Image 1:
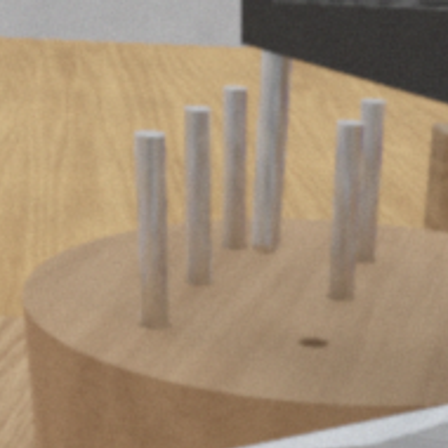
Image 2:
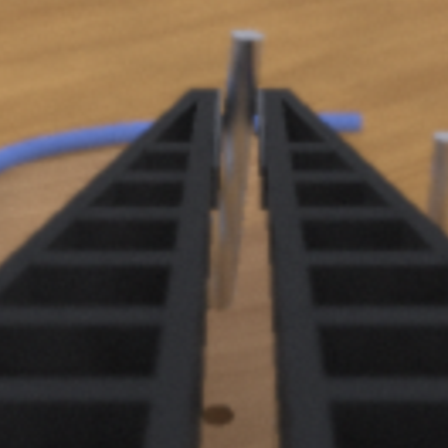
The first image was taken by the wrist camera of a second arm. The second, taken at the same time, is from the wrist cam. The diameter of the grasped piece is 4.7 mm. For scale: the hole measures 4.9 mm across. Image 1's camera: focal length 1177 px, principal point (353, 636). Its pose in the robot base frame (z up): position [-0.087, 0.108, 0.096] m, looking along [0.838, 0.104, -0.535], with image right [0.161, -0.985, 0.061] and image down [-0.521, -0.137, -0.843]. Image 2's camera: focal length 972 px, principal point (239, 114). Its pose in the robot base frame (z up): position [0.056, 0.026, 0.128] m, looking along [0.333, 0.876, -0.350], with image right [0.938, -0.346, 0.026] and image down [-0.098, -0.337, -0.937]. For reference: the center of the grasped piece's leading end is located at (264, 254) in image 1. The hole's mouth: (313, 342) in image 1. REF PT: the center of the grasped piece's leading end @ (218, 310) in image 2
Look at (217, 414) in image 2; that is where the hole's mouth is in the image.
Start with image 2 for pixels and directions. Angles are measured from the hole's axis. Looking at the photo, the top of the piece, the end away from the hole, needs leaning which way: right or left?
left
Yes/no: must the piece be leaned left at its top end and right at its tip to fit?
yes
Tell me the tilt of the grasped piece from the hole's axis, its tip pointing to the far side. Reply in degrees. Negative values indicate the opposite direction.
0
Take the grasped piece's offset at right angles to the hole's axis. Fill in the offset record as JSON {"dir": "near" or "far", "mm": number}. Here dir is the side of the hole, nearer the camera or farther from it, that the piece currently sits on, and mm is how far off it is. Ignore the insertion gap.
{"dir": "far", "mm": 9.5}
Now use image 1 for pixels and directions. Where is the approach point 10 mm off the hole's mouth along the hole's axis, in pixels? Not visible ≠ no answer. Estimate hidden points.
(316, 280)
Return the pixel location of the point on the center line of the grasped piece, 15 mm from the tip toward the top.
(270, 153)
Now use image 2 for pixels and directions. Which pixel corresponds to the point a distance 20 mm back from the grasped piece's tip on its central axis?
(230, 194)
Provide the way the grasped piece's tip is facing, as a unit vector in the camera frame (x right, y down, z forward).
[-0.10, 0.93, 0.35]
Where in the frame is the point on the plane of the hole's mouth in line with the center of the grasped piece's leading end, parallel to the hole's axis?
(216, 376)
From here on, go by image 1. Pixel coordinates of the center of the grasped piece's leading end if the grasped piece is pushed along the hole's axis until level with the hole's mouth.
(262, 330)
